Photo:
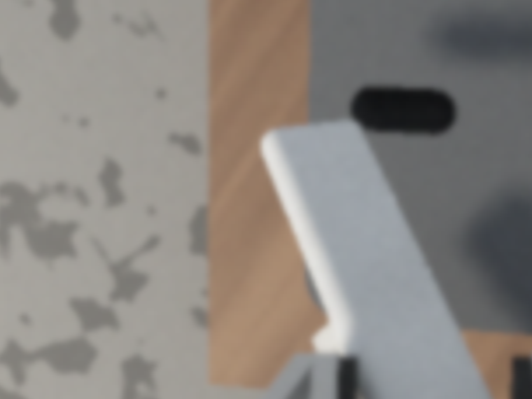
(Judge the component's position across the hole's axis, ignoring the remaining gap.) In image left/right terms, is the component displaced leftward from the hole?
Yes

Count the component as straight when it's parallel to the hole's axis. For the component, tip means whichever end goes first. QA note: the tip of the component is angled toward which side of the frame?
Left

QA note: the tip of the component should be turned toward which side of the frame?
Right

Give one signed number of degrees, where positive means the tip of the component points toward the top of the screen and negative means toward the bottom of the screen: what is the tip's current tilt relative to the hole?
23

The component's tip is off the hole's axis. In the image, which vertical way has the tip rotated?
Up

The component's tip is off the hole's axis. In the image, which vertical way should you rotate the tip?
Down

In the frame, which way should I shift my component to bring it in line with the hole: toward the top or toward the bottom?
top

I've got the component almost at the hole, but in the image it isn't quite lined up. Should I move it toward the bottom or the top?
top
